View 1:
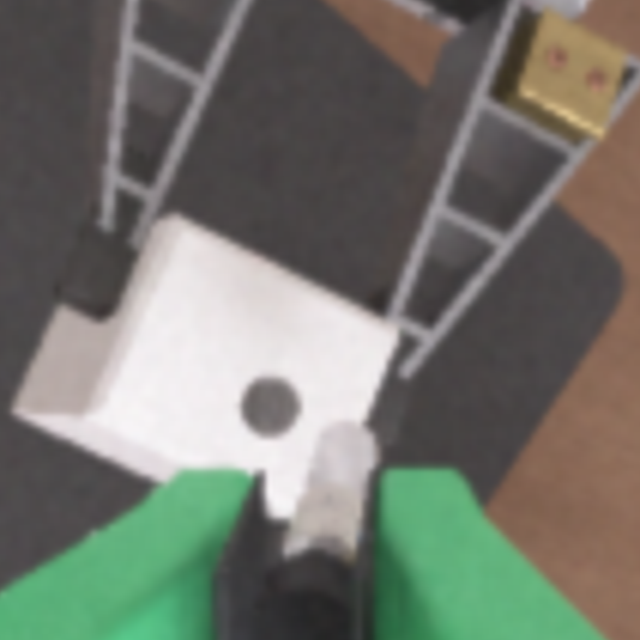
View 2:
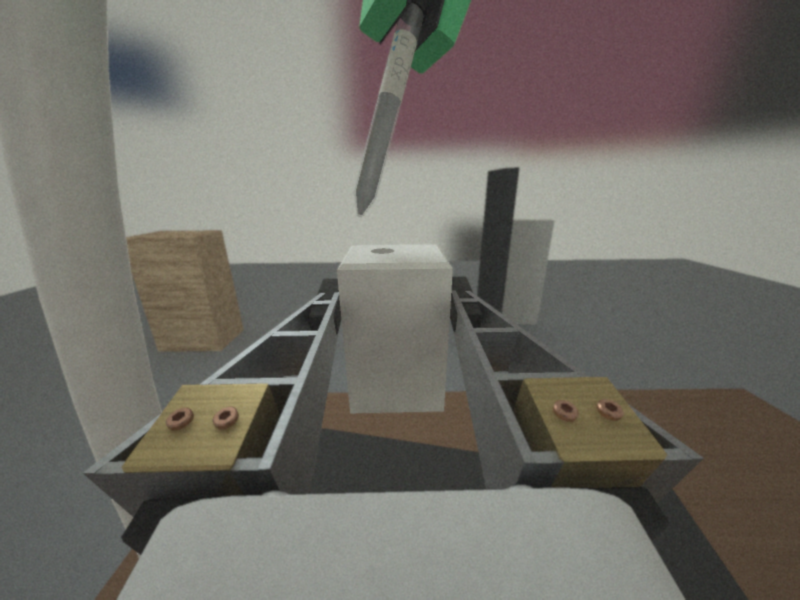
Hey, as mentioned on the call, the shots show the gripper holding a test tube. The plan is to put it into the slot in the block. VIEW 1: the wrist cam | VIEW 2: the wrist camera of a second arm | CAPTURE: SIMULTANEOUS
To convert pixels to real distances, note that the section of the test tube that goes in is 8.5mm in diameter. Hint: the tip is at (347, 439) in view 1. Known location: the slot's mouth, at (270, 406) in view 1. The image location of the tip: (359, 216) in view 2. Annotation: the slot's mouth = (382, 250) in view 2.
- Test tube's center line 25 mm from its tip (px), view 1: (338, 481)
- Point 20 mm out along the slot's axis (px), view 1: (316, 407)
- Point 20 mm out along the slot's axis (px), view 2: (380, 196)
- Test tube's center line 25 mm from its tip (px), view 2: (376, 150)
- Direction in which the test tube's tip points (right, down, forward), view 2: [-0.26, 0.96, 0.04]
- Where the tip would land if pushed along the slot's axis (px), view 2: (361, 250)
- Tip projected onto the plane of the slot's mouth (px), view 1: (316, 438)

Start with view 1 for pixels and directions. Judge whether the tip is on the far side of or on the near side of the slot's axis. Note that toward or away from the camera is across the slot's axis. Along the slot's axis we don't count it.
Far side

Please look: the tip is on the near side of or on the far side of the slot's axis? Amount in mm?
7.2 mm to the far side

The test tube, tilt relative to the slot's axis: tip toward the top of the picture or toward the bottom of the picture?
Up

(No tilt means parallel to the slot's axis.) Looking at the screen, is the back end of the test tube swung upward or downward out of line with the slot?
downward

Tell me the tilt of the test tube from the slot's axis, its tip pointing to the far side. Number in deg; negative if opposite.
23

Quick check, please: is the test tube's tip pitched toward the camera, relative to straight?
No
